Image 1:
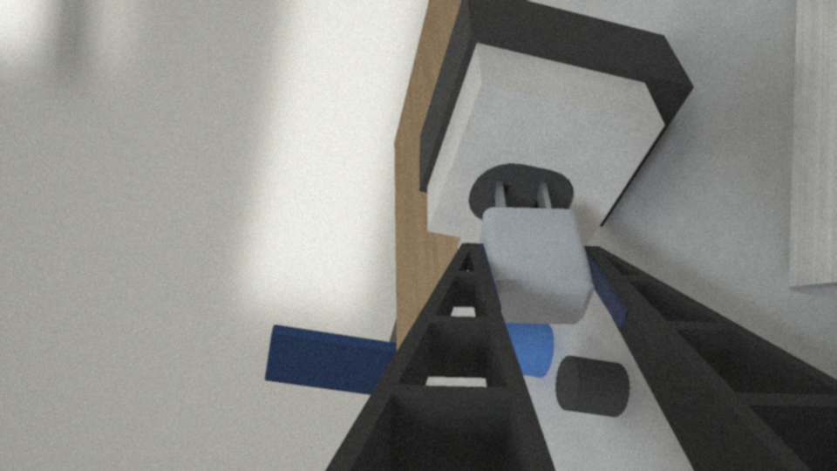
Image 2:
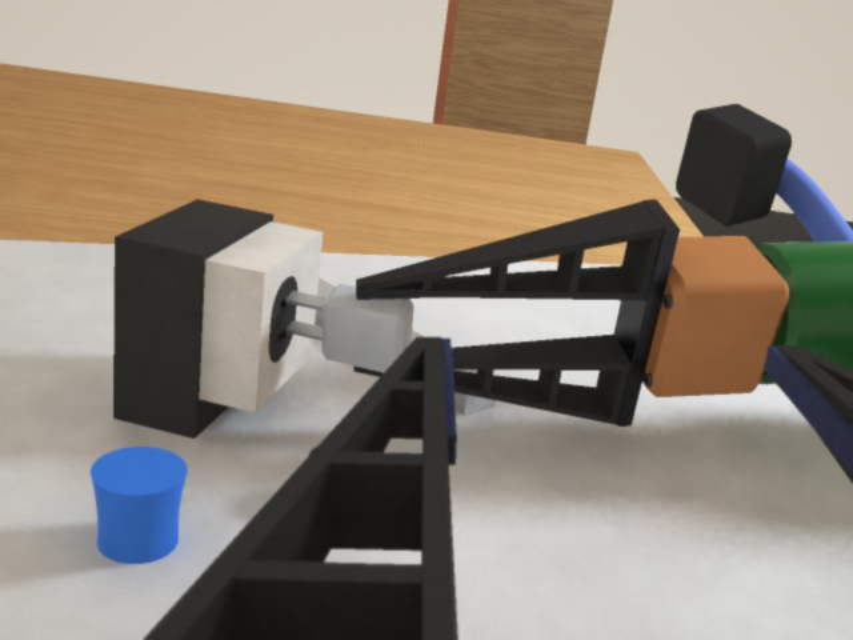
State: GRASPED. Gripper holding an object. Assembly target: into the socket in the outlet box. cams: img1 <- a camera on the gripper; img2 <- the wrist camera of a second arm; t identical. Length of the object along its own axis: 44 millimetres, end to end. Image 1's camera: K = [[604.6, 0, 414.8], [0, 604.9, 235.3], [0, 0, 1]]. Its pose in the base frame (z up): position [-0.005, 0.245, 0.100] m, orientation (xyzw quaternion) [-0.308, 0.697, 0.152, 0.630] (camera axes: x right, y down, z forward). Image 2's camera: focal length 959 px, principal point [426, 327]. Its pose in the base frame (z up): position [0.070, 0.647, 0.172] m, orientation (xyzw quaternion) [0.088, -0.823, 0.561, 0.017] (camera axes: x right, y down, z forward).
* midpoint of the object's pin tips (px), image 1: [519, 188]
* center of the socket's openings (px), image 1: [520, 198]
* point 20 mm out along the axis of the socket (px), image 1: [528, 246]
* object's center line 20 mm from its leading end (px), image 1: [527, 237]
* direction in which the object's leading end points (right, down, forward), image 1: [0.01, -0.71, 0.70]
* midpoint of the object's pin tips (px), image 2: [288, 311]
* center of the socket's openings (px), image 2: [283, 319]
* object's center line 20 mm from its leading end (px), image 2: [341, 323]
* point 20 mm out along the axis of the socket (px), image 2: [336, 331]
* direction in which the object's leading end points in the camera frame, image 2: [-0.96, -0.21, 0.18]
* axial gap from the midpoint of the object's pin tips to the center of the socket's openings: 0 mm
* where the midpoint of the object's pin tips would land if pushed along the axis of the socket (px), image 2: [287, 311]
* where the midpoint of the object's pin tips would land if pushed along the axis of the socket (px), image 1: [519, 188]

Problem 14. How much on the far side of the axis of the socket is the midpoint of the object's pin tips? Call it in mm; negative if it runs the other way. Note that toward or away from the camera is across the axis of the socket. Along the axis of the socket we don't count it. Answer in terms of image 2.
3

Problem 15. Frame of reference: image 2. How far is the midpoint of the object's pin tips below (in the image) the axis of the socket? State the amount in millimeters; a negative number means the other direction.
-3

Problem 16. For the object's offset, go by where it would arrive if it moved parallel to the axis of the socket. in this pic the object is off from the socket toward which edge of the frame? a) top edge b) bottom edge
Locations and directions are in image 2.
a

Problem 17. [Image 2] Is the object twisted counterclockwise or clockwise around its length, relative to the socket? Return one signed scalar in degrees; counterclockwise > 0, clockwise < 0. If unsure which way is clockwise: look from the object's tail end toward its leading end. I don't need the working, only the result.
12.5
